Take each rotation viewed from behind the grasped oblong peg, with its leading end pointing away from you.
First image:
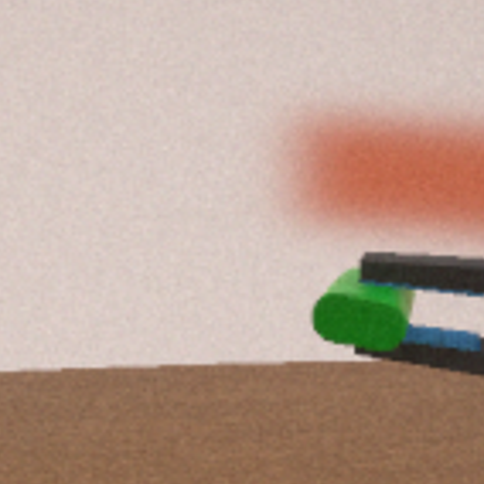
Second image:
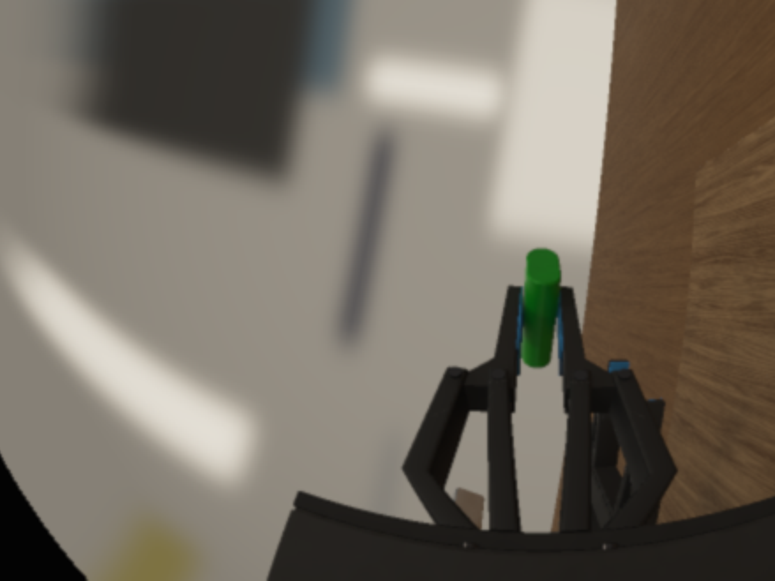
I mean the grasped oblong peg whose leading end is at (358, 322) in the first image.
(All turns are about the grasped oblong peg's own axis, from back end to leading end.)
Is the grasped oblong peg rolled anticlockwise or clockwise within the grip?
anticlockwise
